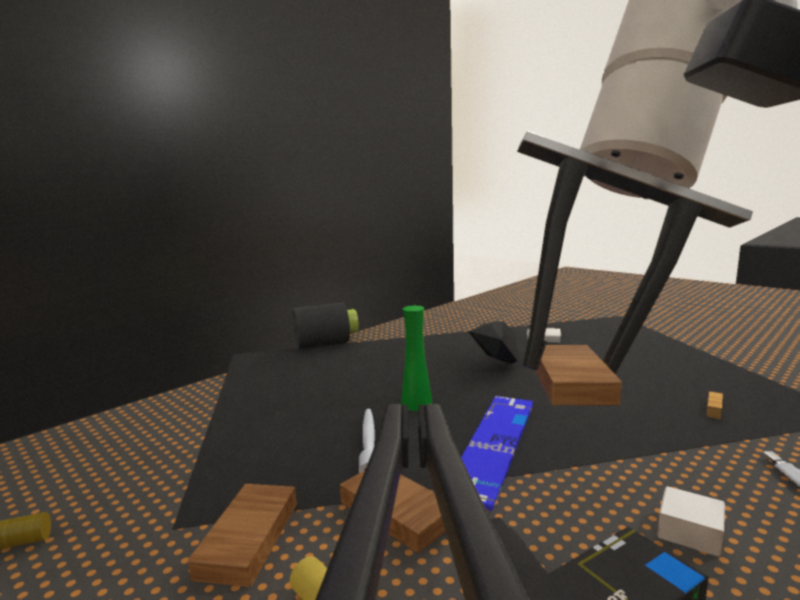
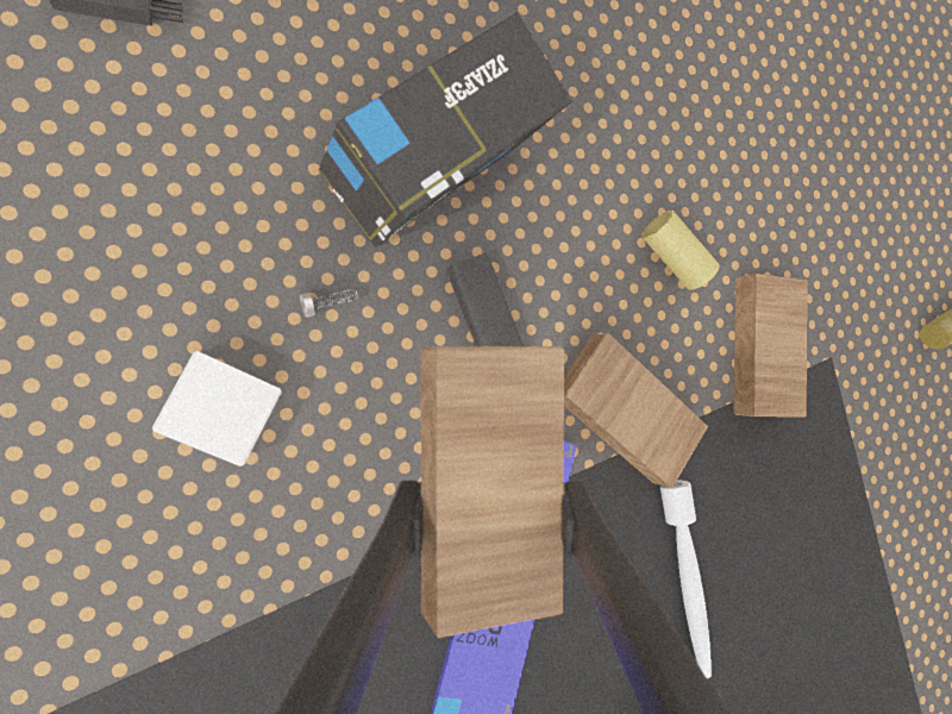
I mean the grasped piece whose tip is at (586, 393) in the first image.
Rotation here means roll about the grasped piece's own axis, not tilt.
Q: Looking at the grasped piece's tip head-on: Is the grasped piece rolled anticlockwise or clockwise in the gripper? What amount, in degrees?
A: 21.5° anticlockwise

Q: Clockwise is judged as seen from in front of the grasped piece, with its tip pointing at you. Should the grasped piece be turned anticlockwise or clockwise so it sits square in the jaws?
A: clockwise

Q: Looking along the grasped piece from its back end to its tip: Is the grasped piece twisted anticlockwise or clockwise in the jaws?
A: clockwise
